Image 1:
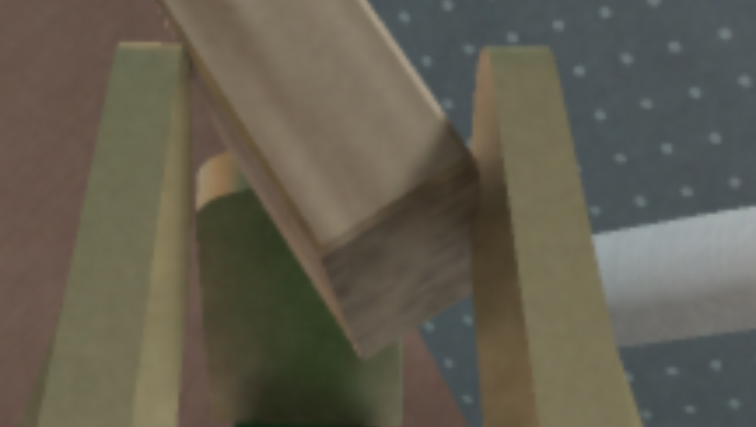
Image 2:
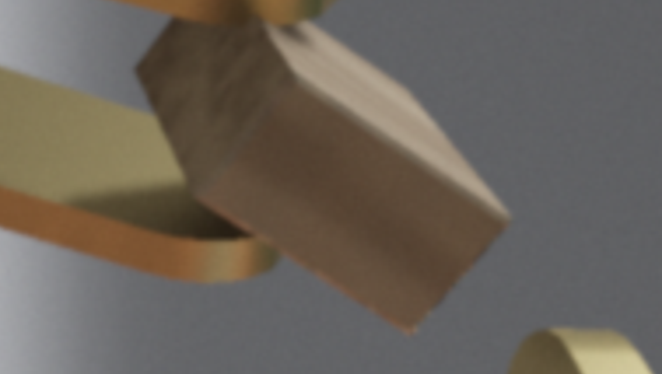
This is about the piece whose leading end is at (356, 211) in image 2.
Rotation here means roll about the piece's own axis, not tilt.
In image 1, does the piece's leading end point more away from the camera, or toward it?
Away

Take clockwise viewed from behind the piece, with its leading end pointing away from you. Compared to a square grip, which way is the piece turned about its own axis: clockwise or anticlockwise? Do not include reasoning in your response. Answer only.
Anticlockwise

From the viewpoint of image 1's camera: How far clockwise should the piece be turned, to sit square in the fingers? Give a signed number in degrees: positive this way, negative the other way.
+31.9
